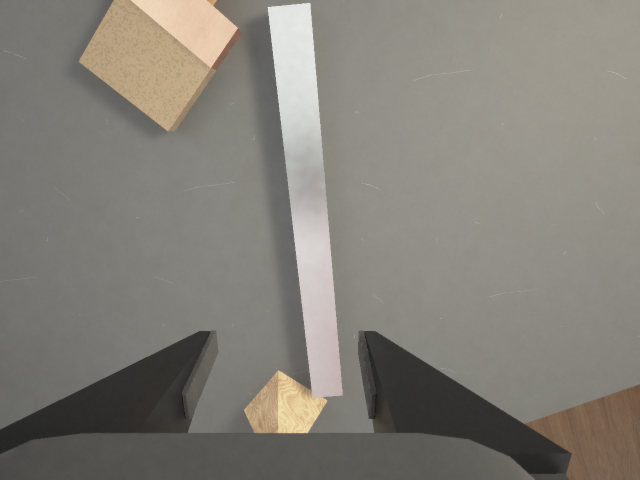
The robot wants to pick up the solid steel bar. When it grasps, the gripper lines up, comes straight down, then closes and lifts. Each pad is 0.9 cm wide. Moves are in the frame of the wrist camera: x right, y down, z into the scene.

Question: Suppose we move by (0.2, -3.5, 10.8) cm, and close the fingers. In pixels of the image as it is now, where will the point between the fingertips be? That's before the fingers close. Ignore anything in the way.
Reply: (305, 238)

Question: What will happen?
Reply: The fingers miss it, and close on air.

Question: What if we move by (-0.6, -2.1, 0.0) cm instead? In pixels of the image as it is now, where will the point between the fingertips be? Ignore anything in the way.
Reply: (271, 280)
